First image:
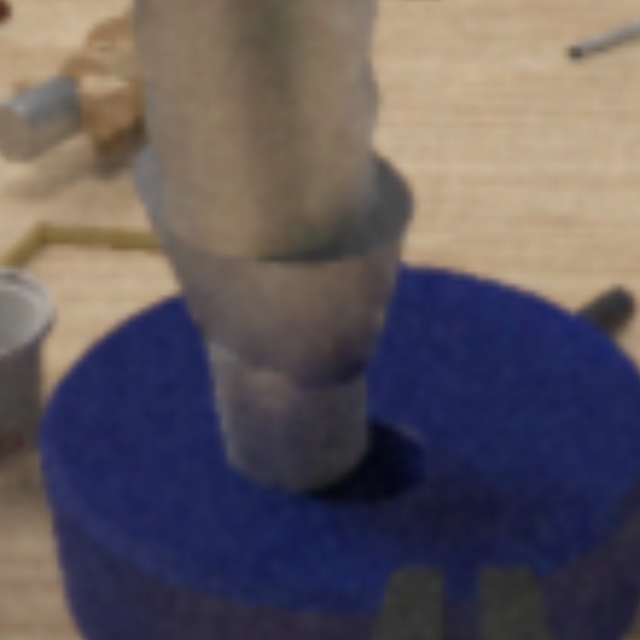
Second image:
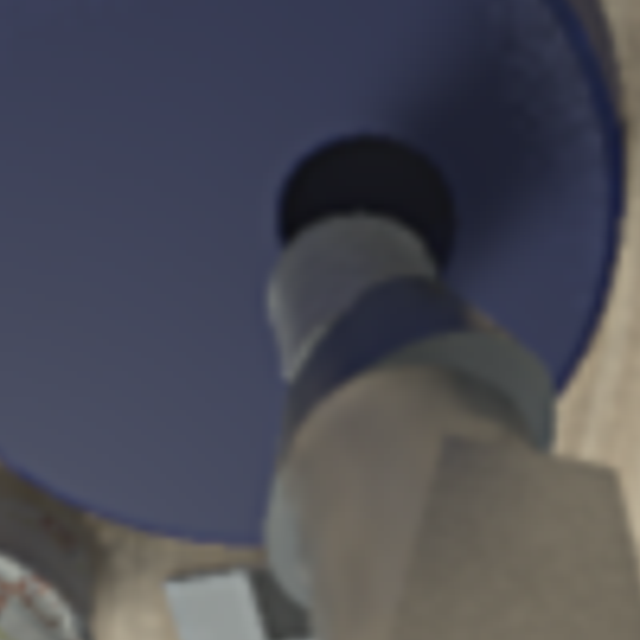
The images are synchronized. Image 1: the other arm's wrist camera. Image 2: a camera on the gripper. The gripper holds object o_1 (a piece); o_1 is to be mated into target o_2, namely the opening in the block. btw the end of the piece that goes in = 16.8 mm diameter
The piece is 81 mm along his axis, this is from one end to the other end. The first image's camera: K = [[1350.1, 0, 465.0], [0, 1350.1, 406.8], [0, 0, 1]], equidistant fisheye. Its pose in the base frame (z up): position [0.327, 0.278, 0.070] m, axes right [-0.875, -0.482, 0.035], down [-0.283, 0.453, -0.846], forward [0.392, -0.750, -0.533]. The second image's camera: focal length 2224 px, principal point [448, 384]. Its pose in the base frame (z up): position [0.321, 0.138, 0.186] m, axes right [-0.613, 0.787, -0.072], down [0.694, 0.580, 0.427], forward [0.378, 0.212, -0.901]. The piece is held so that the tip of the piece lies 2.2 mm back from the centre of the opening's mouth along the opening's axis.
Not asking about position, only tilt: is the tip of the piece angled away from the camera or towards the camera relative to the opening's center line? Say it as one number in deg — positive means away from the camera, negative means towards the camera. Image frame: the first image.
14.4
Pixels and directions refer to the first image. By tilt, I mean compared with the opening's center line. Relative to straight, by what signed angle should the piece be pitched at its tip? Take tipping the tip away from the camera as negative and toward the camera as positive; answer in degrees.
+14.4°
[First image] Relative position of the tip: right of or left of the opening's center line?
Left
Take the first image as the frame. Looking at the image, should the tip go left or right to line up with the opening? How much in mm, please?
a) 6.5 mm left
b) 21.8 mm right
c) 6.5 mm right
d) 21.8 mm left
c
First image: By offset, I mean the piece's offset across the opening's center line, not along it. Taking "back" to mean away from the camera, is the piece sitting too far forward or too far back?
too far back
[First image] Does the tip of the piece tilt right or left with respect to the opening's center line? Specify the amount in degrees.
Right, 2.5°
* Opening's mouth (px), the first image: [352, 457]
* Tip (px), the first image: [296, 438]
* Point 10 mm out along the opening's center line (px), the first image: [351, 384]
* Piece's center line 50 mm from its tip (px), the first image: [258, 74]
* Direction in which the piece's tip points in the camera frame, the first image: [-0.02, 0.68, 0.73]
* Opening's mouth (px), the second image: [367, 221]
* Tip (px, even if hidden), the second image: [352, 289]
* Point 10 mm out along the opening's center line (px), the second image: [356, 259]
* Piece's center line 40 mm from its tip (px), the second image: [417, 496]
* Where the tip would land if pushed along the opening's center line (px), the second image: [354, 280]
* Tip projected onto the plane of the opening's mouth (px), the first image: [297, 454]
